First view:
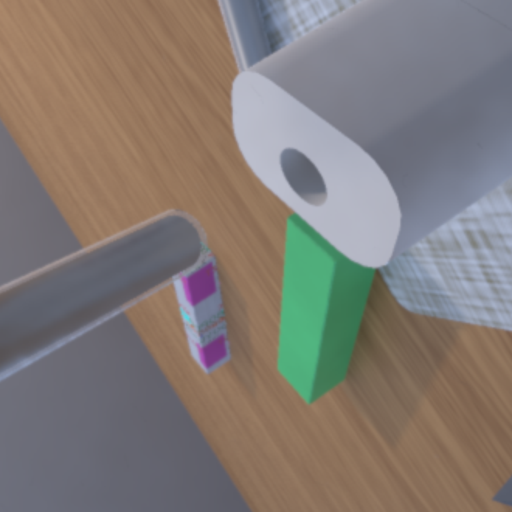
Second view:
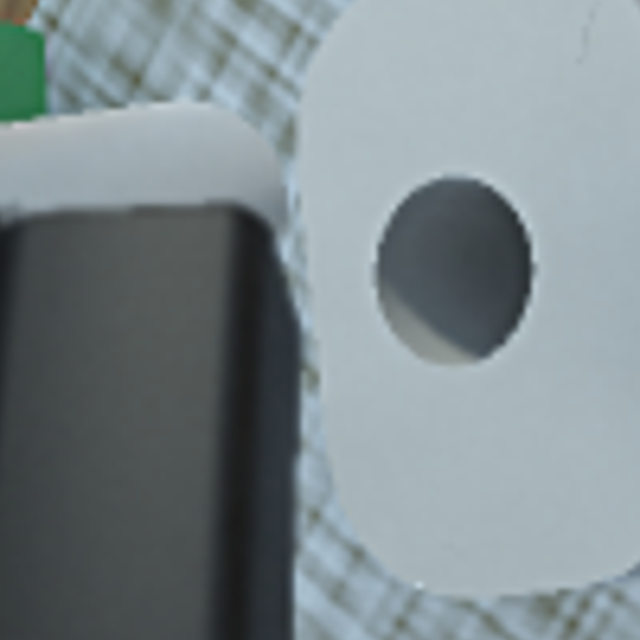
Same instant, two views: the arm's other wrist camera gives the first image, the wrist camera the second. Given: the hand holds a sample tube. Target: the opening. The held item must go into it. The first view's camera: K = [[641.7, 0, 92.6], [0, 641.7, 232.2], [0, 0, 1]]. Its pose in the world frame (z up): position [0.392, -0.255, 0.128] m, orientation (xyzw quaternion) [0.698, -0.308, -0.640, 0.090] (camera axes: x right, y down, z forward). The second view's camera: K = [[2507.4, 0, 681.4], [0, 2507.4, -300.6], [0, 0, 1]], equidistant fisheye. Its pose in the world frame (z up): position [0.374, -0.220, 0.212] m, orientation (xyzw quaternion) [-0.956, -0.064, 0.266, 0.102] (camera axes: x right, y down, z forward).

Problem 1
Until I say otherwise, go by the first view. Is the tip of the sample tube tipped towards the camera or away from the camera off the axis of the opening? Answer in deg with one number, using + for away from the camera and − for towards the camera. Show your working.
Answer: If it were straight, the sample tube would be seen about 74° from end-on
It's seen about 43° from end-on
Its back end leans 74 - 43 = 31° towards the camera, so its tip points away from the camera
Final answer: +31

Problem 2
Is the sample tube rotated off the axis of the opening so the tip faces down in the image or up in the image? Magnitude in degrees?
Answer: Down, 4°

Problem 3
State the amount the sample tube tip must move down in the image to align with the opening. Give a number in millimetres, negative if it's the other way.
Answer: +2.5

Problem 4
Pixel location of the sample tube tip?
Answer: (183, 238)

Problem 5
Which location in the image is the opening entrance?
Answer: (302, 177)

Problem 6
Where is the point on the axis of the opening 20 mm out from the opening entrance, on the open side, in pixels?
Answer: (222, 228)

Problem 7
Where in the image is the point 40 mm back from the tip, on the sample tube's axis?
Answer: (27, 318)

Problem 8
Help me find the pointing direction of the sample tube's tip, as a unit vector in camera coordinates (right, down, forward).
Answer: [0.71, -0.31, 0.64]

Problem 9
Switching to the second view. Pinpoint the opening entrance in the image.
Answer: (452, 271)

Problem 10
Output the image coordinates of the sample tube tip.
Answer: (190, 201)

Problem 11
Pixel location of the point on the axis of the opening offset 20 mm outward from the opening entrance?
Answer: (273, 257)

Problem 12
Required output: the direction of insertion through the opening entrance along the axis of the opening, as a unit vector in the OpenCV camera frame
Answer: [0.50, 0.23, 0.84]

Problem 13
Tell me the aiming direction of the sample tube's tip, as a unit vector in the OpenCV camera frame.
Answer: [0.00, 0.13, 0.99]

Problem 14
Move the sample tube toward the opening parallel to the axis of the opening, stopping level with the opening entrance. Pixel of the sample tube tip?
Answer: (440, 227)

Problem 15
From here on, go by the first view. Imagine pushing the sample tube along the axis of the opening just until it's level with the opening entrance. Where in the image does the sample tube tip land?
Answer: (291, 169)

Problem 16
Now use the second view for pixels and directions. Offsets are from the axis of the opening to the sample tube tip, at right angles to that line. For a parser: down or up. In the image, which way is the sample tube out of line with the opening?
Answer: up

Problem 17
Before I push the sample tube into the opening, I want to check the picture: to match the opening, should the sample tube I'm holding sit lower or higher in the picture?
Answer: lower
